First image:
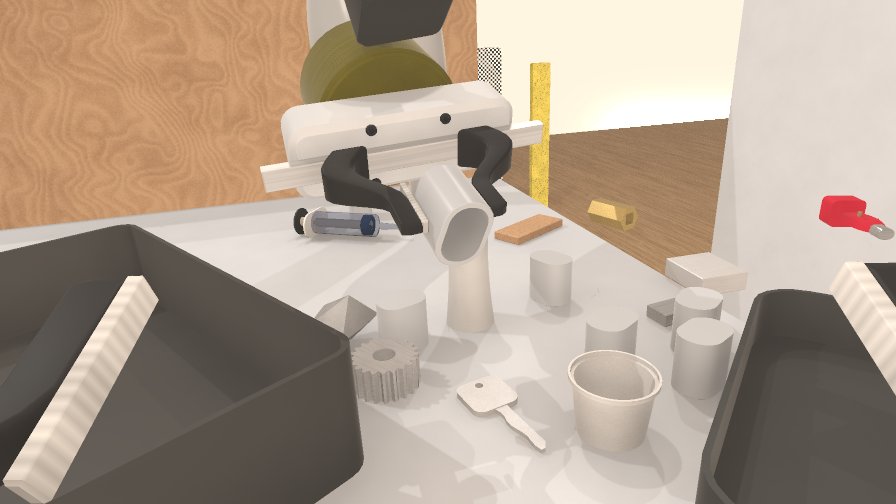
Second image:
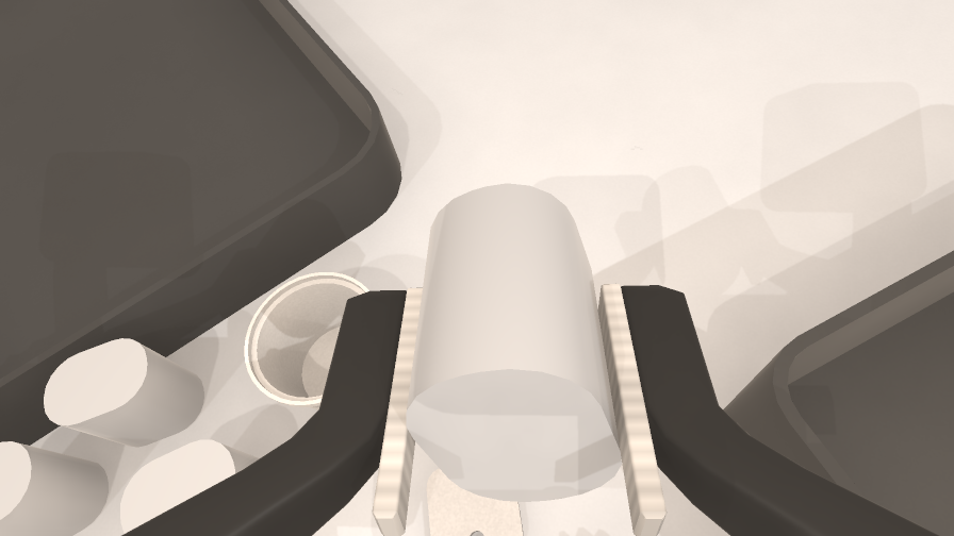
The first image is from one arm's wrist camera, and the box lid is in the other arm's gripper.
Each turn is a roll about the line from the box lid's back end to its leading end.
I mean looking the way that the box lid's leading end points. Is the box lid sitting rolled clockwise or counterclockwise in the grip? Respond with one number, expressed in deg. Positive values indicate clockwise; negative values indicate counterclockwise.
-17.6

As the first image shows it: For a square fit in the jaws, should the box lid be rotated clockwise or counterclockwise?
Counterclockwise

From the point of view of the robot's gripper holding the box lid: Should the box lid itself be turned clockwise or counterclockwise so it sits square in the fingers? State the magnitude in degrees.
17.6 degrees clockwise

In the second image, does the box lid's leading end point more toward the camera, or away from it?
Away

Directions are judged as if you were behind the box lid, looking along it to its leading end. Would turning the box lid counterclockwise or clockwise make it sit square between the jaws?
Clockwise
